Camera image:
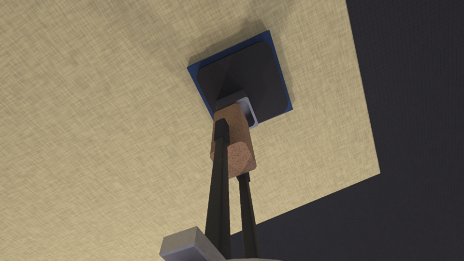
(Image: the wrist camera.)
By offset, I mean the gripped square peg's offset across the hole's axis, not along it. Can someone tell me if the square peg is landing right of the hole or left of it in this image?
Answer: It's landing left of it.
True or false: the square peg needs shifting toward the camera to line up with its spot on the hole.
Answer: False
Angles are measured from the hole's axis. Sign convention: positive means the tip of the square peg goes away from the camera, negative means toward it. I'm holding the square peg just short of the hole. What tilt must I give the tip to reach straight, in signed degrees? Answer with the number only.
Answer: 3
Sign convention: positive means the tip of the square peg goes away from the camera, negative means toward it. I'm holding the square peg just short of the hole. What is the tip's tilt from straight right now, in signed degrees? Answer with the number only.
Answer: -3
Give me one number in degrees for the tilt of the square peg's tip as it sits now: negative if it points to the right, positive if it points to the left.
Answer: -4°
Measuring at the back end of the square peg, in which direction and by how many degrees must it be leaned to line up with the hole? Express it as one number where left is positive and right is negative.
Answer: -4°
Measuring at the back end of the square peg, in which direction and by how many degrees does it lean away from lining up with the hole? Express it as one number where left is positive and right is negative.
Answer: +4°
